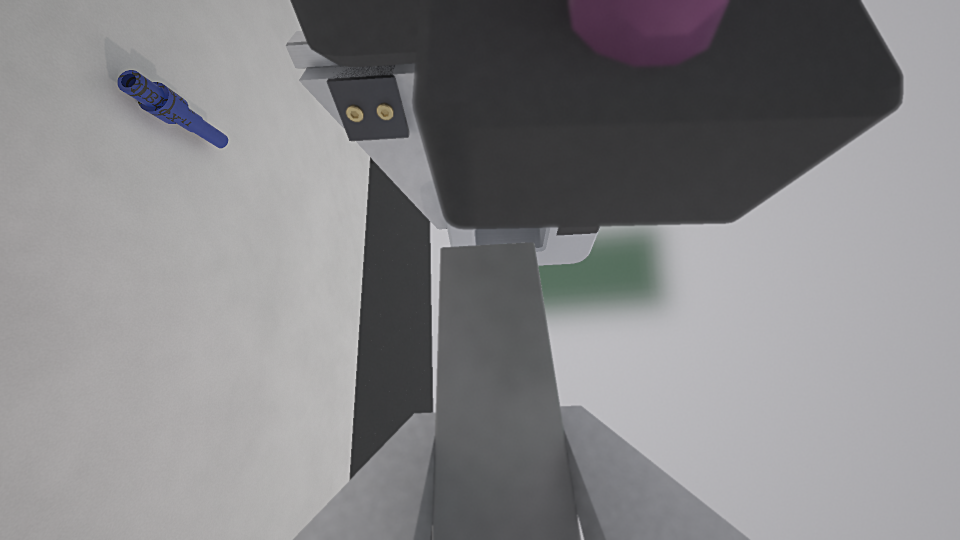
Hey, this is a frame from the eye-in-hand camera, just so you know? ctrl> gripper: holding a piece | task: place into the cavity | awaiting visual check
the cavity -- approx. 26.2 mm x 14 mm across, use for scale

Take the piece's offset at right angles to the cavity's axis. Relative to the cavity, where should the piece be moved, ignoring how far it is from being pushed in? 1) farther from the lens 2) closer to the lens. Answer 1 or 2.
1
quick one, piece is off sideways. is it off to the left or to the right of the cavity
to the left
